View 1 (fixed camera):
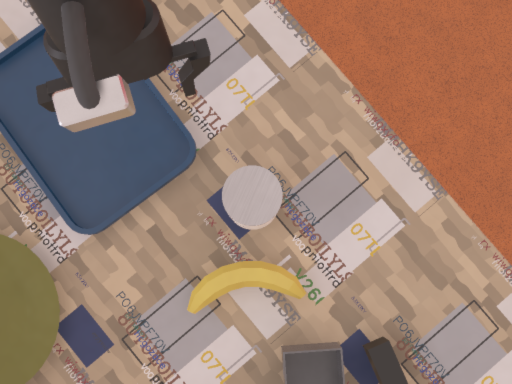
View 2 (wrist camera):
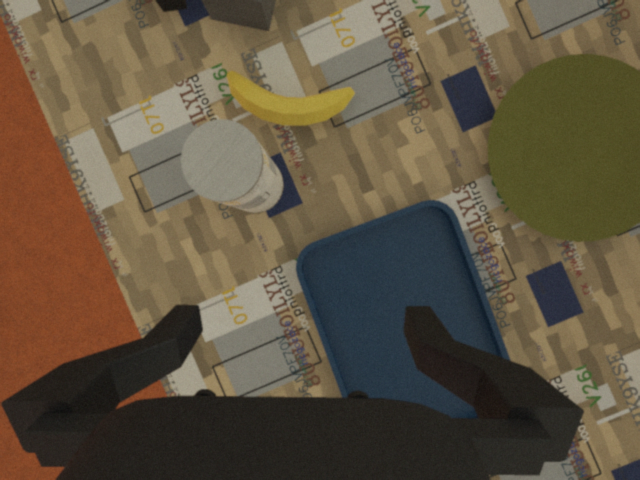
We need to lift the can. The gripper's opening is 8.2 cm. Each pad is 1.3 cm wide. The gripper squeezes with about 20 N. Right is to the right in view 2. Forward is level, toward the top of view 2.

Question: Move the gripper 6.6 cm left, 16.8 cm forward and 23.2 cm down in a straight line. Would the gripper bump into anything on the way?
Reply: Yes
